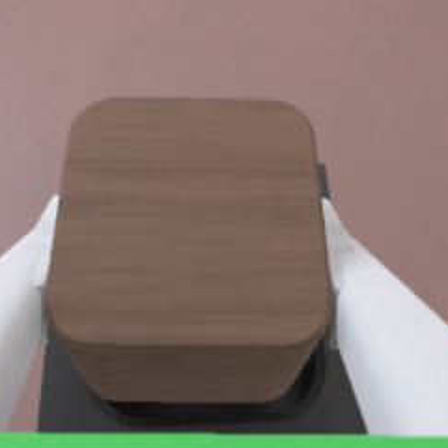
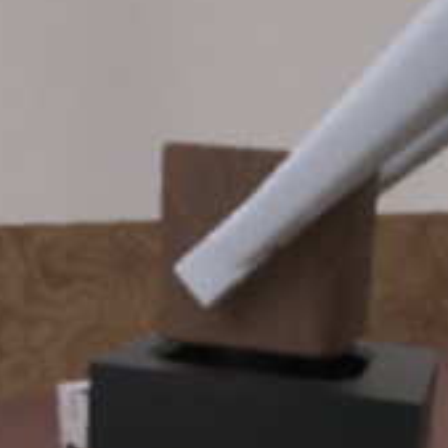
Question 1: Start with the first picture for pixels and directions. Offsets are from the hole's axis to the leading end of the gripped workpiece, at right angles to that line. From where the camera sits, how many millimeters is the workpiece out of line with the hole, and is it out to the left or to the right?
3 mm, to the left
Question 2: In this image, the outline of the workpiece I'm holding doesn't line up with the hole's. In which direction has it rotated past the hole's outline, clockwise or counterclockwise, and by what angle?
Clockwise, 2°.
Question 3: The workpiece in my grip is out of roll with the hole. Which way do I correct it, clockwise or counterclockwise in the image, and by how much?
Counterclockwise, by 2°.
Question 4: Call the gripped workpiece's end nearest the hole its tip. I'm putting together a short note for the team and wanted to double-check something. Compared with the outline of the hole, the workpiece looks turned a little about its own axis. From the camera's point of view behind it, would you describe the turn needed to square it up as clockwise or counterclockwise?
Counterclockwise
